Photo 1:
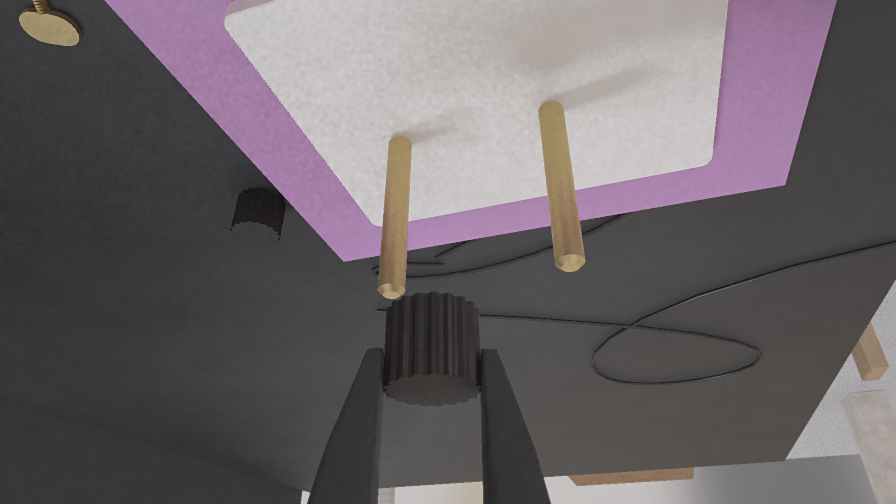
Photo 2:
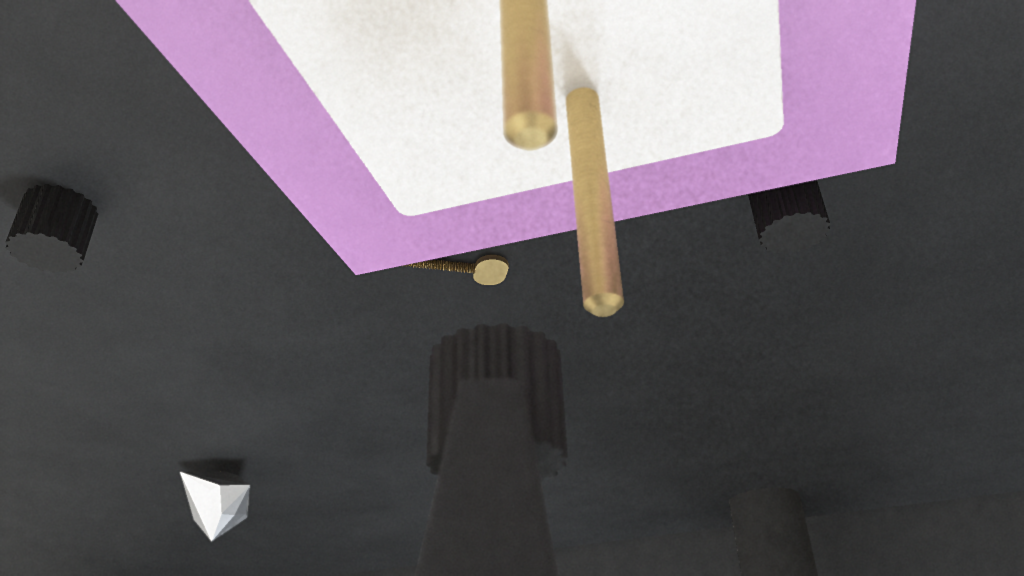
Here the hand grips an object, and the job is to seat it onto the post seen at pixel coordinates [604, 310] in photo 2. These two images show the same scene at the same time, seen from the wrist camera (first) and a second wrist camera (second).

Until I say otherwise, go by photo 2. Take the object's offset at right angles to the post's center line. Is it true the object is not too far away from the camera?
Yes
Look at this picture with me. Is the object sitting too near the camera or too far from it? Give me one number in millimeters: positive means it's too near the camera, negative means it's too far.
+14.2 mm
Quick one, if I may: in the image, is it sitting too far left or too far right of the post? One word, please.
left
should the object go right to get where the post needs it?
yes
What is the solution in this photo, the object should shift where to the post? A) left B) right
B
